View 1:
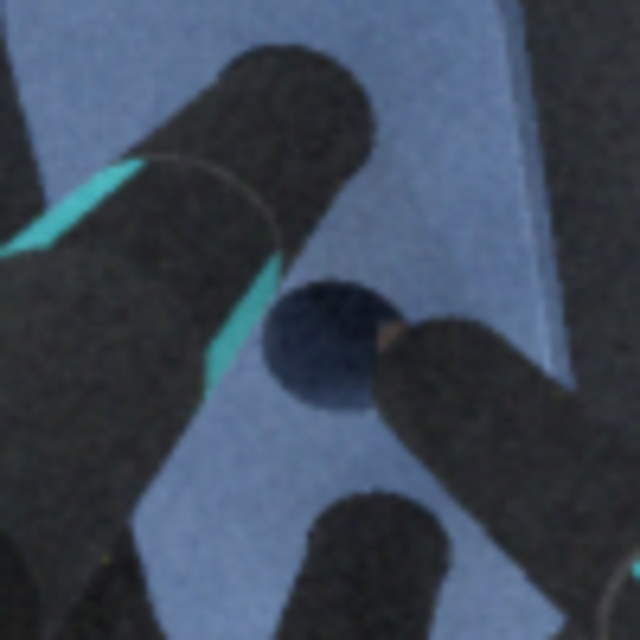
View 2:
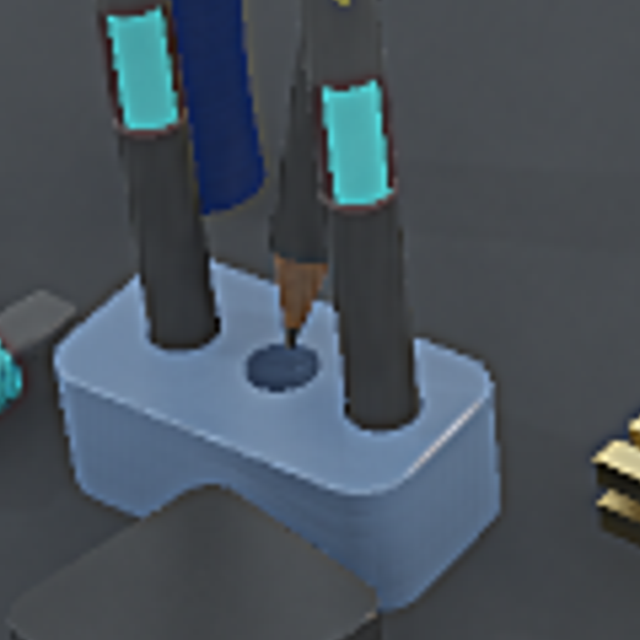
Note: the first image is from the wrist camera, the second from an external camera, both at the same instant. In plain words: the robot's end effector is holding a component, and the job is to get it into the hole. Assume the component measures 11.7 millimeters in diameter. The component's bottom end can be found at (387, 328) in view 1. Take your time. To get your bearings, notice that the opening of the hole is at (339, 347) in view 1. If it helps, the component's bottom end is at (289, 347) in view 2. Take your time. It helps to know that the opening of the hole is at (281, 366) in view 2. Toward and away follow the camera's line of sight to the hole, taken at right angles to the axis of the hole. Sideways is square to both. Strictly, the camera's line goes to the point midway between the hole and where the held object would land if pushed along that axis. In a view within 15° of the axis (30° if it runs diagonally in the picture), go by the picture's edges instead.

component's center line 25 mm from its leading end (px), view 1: (479, 413)
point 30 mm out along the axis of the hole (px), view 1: (280, 471)
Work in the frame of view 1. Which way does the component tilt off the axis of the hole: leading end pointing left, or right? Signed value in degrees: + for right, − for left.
-19.1
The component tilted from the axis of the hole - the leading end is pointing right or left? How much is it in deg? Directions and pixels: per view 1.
19.1° left
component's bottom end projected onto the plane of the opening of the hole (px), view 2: (289, 349)
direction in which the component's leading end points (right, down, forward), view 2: [-0.16, 0.92, 0.35]
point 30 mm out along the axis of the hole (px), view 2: (261, 218)
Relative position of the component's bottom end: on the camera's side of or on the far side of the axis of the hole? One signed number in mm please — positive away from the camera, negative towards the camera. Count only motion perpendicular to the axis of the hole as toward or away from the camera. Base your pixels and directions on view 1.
-3.5
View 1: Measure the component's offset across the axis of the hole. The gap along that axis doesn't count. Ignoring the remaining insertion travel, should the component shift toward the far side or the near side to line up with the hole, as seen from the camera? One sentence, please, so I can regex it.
It should shift toward the far side.
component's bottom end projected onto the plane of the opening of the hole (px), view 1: (388, 327)
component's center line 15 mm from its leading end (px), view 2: (302, 262)
